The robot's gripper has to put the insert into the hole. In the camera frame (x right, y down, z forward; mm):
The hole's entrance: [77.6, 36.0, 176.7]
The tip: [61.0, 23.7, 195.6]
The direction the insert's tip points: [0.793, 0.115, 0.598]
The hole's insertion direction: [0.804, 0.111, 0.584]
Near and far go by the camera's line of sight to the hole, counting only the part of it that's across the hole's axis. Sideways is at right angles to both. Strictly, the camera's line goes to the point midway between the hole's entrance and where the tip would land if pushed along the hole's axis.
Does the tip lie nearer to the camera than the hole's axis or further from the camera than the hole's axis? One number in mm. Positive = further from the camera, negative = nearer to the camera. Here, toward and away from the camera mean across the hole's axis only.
+24

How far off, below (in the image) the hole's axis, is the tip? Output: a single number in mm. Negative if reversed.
-14

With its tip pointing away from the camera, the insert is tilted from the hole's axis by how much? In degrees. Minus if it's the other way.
+1

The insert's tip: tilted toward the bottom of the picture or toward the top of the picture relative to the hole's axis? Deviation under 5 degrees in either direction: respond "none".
none
